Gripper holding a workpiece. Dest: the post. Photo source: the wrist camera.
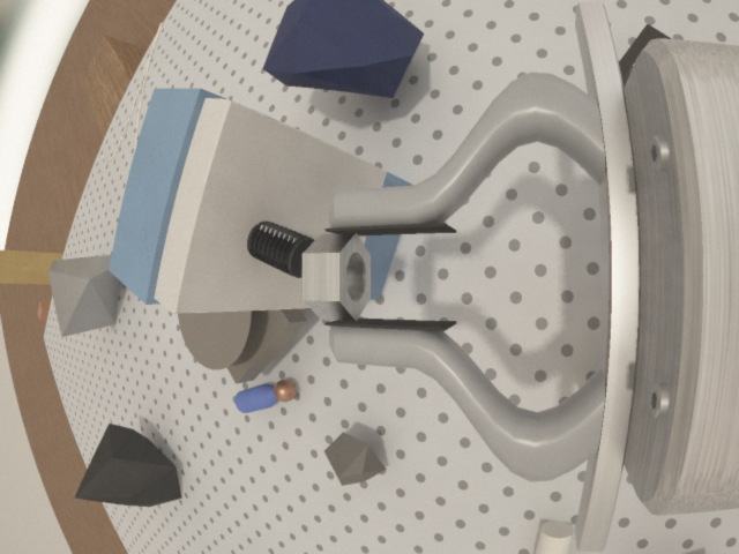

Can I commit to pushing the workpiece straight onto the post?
Not yet. Tilt the workpiece's tail end 21 degrees down in the image and 6 degrees towards the camera, pivoting on its leading end. Shift the workpiece 2 mm up in the image and 1 mm away from the camera. Then guide it straight on.
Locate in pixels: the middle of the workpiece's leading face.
(320, 277)
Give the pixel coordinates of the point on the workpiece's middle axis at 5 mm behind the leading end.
(341, 276)
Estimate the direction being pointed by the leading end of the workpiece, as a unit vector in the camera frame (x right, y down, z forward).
[-0.93, 0.00, 0.37]
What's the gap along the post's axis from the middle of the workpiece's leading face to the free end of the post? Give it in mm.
6 mm
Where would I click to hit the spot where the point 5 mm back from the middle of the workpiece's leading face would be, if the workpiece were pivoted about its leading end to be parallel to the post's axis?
(337, 285)
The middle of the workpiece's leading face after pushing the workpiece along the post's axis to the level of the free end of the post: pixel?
(299, 267)
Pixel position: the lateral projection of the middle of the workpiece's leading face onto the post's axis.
(326, 267)
